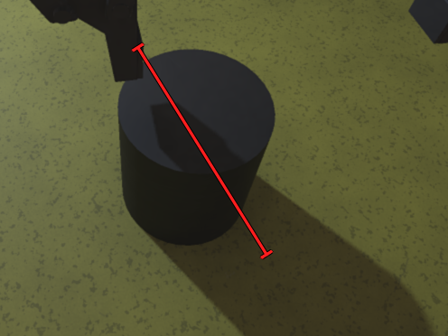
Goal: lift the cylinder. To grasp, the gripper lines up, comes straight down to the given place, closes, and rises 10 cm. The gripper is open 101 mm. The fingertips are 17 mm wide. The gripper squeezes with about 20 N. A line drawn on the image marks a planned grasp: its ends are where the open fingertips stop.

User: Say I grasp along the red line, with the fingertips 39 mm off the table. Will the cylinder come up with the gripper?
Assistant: Yes.
